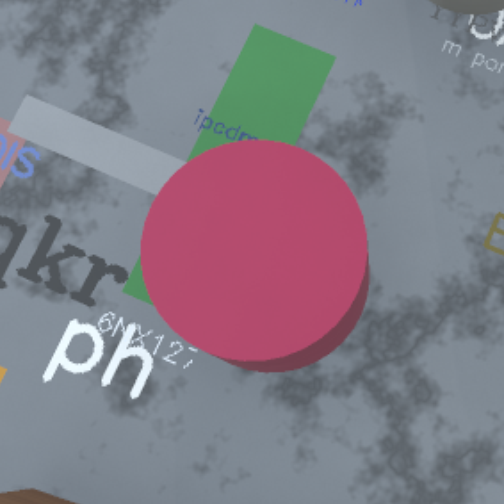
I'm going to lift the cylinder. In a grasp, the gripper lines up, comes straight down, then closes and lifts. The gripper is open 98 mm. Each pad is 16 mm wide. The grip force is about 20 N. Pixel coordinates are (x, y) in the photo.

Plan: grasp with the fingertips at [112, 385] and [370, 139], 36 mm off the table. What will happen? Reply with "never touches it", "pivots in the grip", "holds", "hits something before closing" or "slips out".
holds
